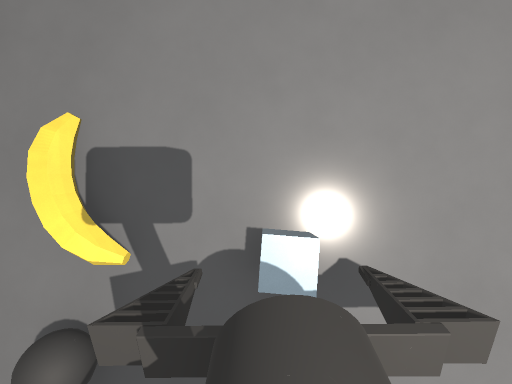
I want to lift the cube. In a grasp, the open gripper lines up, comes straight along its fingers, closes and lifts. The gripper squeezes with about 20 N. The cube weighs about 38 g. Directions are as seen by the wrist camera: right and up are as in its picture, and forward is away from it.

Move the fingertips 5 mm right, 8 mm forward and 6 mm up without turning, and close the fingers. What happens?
It's held firmly, and lifts cleanly.

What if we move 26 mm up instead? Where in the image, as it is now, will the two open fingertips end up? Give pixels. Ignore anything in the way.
(202, 231) and (358, 228)

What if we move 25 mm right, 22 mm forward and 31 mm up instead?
(241, 219) and (379, 216)

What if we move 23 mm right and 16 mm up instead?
(236, 247) and (393, 244)

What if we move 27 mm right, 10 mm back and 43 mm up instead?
(243, 206) and (411, 202)

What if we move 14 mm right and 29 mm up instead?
(224, 227) and (380, 224)

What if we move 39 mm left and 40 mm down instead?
(143, 331) and (298, 330)
